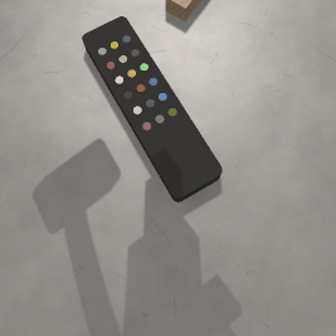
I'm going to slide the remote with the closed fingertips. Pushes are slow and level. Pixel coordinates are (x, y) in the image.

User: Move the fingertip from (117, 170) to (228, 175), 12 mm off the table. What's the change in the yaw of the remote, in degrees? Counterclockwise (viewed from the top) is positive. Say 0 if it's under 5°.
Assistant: 26
